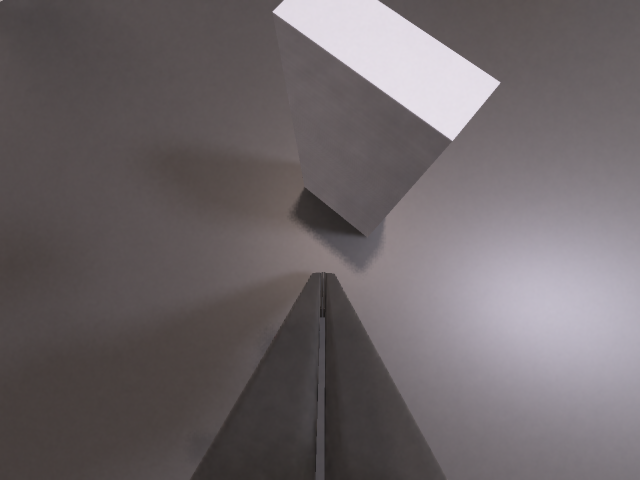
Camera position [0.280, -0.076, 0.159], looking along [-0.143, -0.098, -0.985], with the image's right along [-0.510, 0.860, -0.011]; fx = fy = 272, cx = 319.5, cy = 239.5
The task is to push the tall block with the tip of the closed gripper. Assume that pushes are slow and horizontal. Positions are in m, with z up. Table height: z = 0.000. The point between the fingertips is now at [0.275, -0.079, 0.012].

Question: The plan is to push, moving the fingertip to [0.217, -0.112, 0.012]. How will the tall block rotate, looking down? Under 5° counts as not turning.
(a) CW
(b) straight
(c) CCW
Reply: a

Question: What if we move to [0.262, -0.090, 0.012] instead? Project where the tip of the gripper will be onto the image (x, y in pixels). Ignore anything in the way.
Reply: [317, 245]
